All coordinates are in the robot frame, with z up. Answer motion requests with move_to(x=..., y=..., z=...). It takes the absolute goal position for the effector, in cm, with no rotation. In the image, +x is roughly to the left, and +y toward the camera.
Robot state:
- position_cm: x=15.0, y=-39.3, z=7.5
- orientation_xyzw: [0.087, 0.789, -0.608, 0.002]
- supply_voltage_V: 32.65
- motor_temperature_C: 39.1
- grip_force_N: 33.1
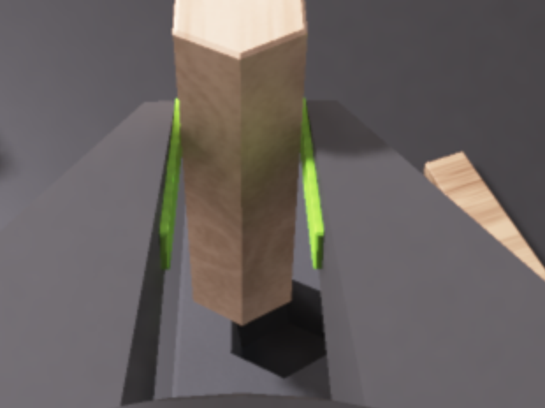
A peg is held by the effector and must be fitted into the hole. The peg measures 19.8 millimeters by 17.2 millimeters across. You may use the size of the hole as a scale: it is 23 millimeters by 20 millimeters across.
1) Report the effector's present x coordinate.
15.0
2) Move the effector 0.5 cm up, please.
move_to(x=15.0, y=-39.3, z=8.0)
